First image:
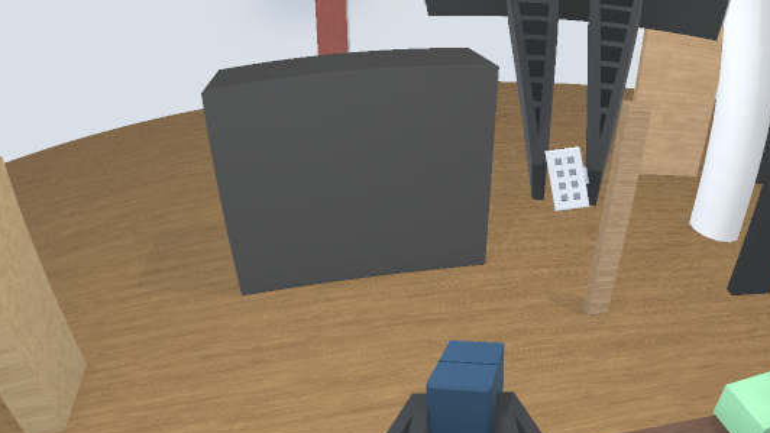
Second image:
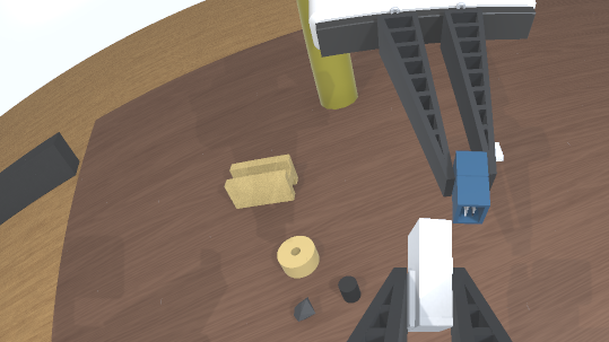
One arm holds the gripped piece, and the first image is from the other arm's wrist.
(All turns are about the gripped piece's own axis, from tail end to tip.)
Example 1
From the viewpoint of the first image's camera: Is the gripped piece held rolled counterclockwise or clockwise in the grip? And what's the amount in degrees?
13.8° counterclockwise

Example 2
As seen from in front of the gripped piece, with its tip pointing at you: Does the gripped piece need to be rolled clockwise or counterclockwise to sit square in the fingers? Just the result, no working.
clockwise

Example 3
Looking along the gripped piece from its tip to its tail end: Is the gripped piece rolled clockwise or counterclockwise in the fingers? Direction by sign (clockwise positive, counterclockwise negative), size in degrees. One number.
-13.8
